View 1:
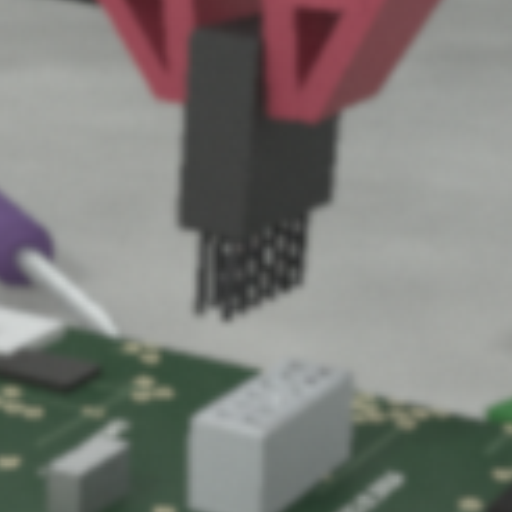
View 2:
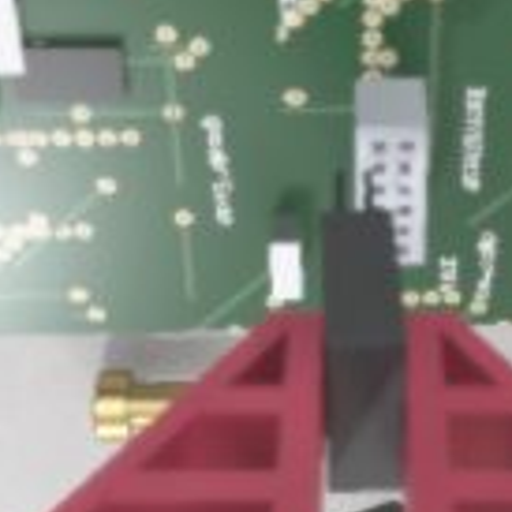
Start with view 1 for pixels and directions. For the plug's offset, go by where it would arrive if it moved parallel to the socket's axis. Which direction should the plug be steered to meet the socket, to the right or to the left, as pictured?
It should be steered to the right.

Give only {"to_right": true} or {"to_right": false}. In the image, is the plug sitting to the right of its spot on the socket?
{"to_right": false}

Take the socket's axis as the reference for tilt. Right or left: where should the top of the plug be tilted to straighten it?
left

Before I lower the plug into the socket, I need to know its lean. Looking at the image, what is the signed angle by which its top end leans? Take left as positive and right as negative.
-2°

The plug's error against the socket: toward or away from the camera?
Away

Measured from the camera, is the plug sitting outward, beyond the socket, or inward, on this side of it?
Outward

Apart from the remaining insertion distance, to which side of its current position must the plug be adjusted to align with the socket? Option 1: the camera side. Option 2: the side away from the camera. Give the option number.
1
